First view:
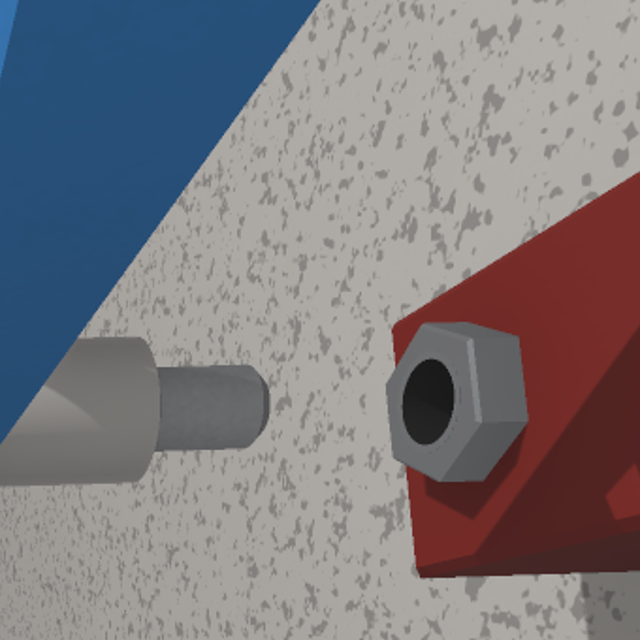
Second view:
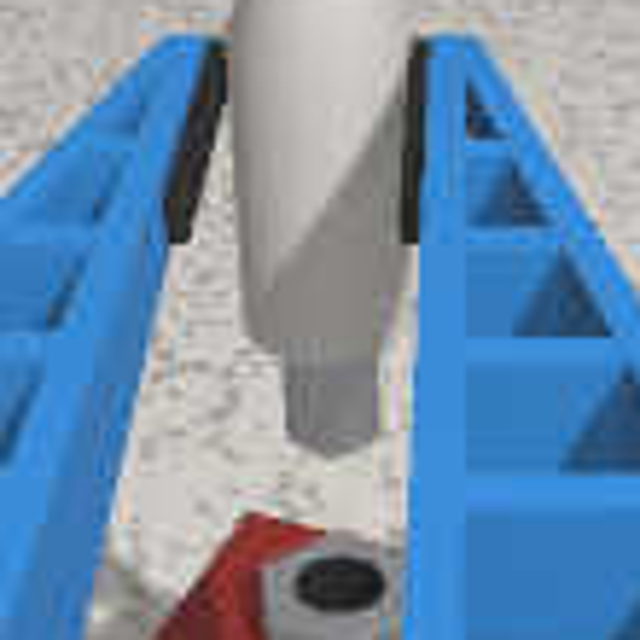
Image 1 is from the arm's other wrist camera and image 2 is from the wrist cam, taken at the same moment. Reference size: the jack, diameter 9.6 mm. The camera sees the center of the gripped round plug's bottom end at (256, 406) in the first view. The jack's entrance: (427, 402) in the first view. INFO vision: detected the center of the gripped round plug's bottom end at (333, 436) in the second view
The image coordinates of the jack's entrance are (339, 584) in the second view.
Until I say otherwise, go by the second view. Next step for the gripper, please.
It's lined up and straight, so guide it straight in.
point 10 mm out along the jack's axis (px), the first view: (339, 404)
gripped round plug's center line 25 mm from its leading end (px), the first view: (35, 413)
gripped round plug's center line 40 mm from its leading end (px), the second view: (318, 68)
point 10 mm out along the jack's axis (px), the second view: (336, 510)
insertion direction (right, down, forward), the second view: [0.00, 0.91, 0.42]
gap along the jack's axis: 19.4 mm
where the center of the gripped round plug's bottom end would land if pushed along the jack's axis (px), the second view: (340, 584)
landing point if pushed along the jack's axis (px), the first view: (427, 401)

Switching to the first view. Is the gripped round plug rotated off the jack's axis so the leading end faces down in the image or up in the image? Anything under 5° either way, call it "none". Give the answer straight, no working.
none
